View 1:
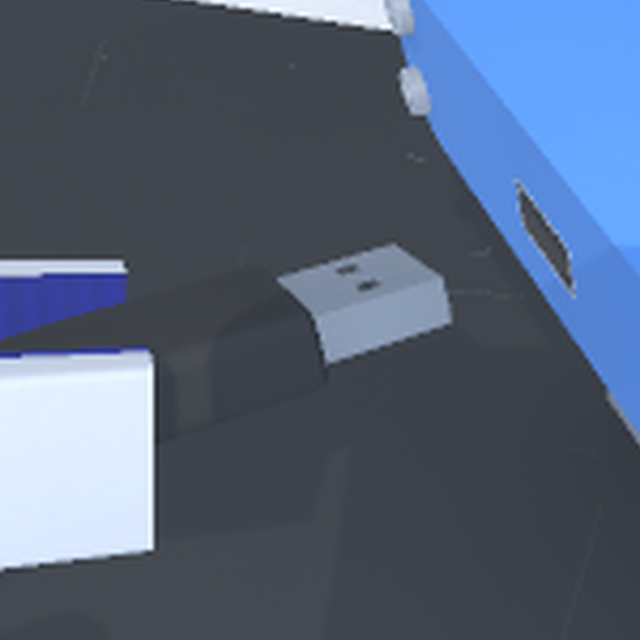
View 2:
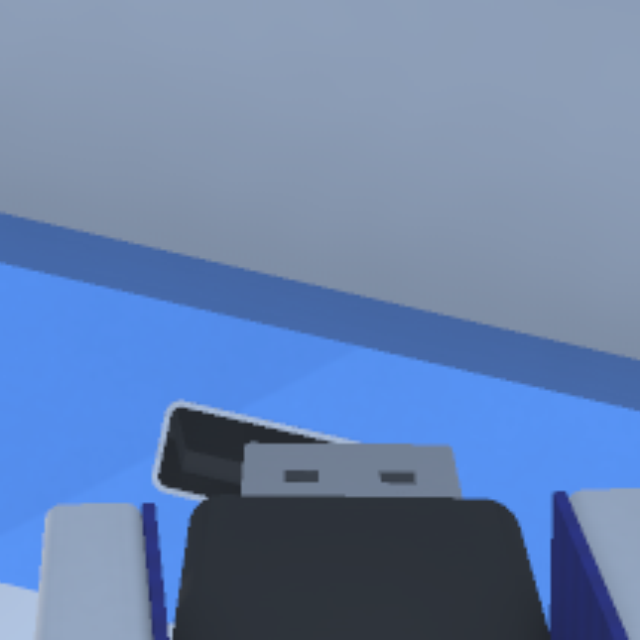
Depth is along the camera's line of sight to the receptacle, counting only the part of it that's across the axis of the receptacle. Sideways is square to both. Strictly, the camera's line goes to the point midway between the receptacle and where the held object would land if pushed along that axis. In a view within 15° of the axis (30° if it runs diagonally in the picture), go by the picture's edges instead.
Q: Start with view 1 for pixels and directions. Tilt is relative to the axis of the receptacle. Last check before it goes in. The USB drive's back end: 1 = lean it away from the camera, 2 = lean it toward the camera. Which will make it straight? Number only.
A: 1
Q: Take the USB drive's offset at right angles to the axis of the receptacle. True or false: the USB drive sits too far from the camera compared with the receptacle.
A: True
